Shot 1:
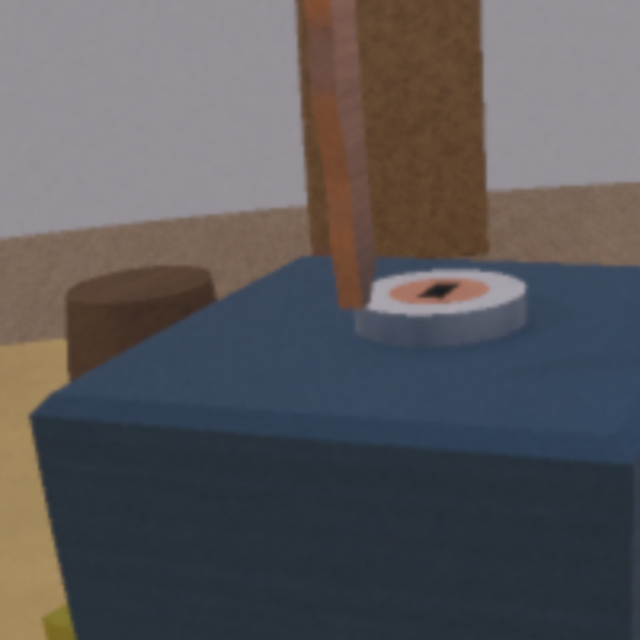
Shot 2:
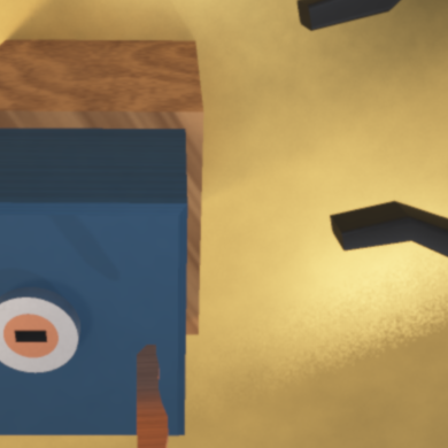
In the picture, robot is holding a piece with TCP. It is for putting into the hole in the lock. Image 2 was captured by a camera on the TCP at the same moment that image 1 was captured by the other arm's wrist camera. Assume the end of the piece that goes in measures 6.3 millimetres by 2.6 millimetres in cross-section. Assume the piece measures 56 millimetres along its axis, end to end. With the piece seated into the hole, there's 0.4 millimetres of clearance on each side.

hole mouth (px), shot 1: [439, 290]
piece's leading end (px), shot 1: [354, 305]
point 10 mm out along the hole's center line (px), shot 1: [435, 209]
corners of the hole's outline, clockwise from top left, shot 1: [415, 298], [436, 283], [461, 284], [442, 299]
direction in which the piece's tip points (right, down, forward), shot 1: [0.03, 0.91, 0.42]
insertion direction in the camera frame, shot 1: [0.02, 0.93, 0.36]
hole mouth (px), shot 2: [30, 336]
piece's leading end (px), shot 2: [151, 349]
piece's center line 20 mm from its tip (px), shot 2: [154, 422]
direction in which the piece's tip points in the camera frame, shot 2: [-0.07, -0.41, 0.91]
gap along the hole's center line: 6 mm
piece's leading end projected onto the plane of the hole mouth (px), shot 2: [152, 332]
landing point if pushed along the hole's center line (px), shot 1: [358, 360]
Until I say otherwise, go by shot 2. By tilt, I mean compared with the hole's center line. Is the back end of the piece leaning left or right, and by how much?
Right, 3.8°
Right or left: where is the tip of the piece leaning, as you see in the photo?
left
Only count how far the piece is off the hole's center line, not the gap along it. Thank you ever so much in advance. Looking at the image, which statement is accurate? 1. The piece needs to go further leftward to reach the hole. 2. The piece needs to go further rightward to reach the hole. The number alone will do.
1
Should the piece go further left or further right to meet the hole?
left
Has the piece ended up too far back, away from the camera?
No
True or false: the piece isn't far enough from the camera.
True
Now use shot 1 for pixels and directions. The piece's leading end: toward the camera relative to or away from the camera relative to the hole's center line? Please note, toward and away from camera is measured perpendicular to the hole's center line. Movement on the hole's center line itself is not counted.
toward
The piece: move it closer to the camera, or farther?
Farther
